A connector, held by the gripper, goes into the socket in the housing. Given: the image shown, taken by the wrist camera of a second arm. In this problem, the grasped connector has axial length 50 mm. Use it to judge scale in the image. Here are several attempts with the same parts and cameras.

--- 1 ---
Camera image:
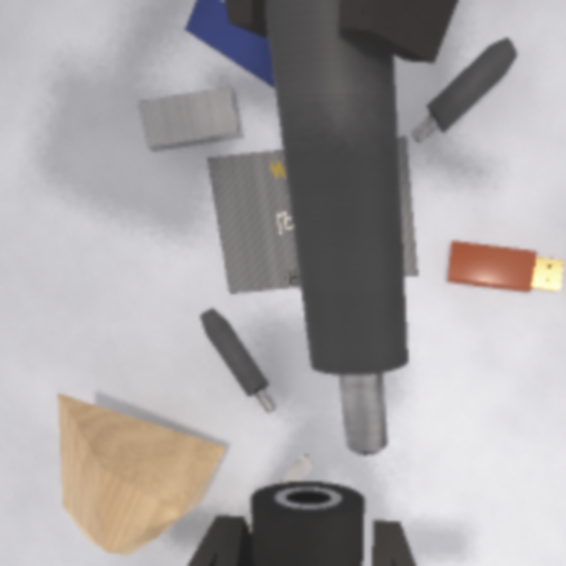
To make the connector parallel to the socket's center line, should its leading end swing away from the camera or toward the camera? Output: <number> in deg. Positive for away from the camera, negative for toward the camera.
-6.1
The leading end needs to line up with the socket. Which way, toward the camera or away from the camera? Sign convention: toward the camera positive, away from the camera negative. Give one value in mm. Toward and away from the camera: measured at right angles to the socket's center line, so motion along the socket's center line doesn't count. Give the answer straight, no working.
+3.4
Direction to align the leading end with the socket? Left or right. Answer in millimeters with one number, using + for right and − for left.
-7.4

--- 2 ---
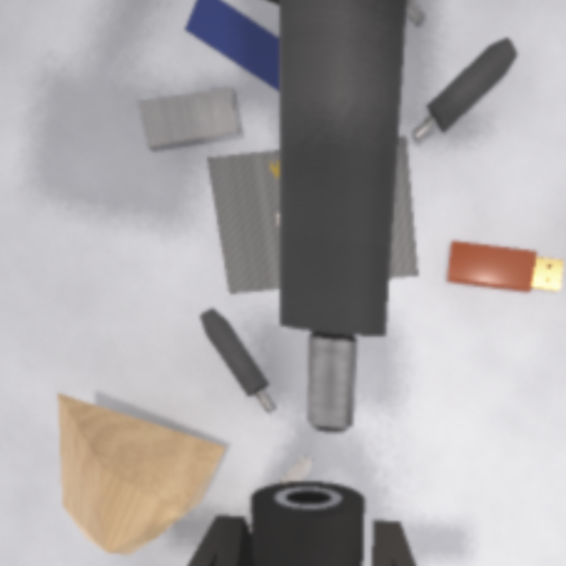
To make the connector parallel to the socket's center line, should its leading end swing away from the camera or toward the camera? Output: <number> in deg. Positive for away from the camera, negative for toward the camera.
+1.3
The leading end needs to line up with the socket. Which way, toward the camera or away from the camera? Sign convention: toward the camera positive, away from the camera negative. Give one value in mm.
-1.8
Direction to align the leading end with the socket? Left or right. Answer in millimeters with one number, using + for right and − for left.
-2.6

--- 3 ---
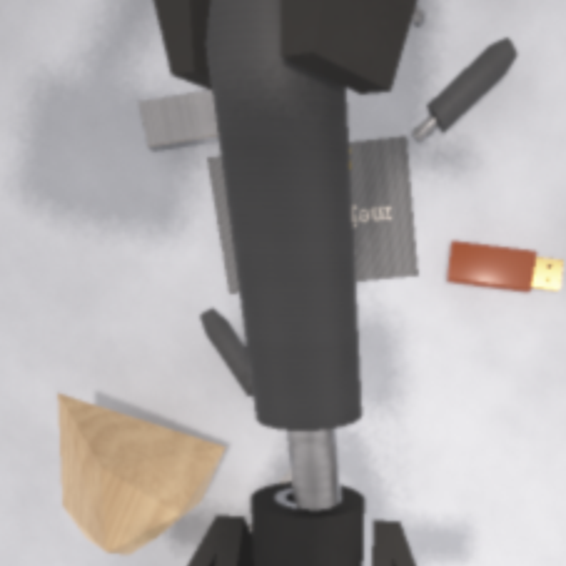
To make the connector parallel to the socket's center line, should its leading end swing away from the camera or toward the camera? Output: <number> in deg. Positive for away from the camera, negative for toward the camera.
-3.9
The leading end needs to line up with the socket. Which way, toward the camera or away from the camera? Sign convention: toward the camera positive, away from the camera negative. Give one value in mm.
-4.2
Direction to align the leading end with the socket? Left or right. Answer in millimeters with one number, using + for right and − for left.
-1.1

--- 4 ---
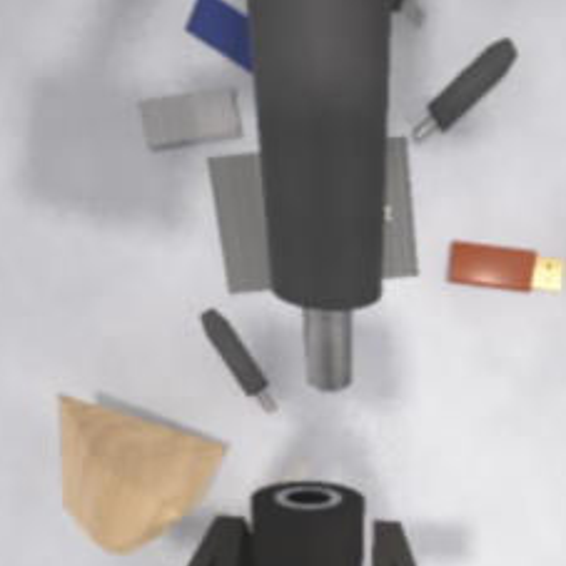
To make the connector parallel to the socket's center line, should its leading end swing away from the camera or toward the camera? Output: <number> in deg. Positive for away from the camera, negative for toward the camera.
-18.2
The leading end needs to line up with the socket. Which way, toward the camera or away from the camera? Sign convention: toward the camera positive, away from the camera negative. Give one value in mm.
+0.6
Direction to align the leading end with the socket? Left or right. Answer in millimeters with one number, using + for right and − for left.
-2.6

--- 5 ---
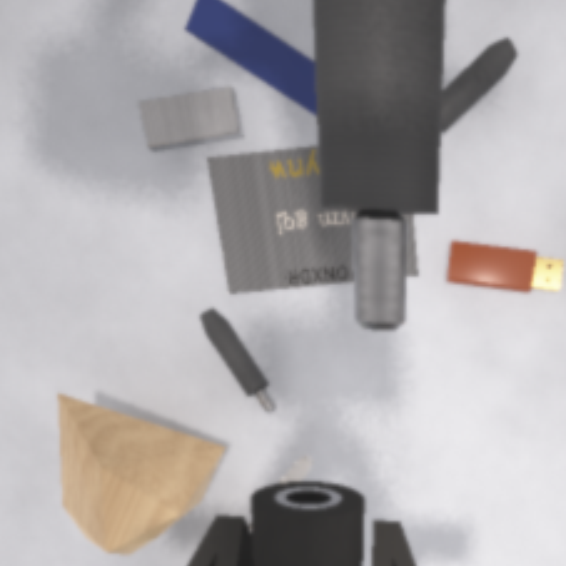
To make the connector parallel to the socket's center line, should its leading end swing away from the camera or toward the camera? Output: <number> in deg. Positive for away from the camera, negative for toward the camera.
-1.7
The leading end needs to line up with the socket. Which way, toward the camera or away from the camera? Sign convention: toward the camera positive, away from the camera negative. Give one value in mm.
-4.4
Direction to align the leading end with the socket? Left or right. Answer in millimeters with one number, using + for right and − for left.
-8.0

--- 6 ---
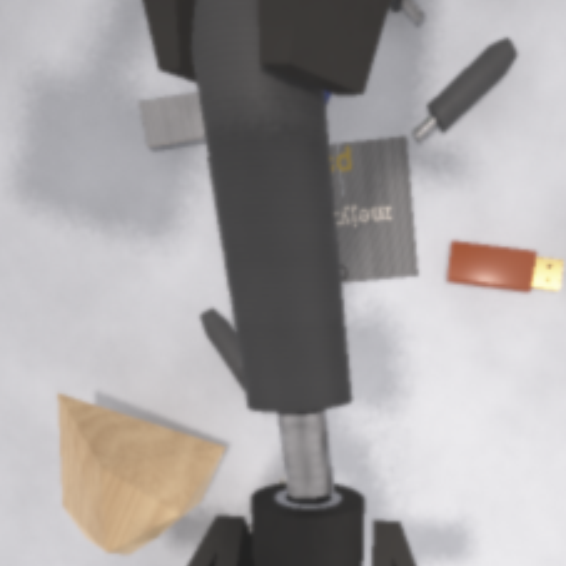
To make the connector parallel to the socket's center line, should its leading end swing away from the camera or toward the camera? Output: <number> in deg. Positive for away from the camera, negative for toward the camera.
+2.7
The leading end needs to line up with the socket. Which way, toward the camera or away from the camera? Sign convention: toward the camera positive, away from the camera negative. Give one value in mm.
-3.7
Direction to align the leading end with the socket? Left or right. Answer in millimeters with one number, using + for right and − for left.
-0.4

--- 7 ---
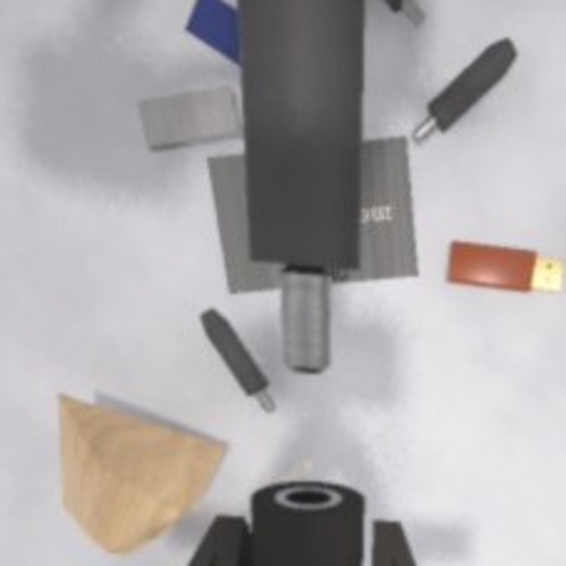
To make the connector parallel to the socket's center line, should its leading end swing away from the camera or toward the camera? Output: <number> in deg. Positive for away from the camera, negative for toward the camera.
0.0
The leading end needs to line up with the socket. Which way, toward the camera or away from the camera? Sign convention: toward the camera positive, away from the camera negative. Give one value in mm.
0.0
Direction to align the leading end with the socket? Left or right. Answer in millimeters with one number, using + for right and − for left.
0.0

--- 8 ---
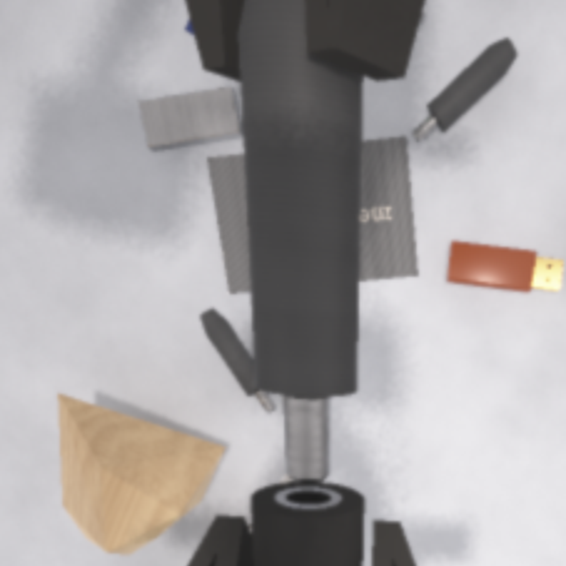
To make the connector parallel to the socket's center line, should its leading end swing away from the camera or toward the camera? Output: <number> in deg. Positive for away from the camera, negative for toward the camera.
0.0
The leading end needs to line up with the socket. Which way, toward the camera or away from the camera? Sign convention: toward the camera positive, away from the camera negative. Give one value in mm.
-0.1
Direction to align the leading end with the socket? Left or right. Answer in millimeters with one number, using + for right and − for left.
0.0
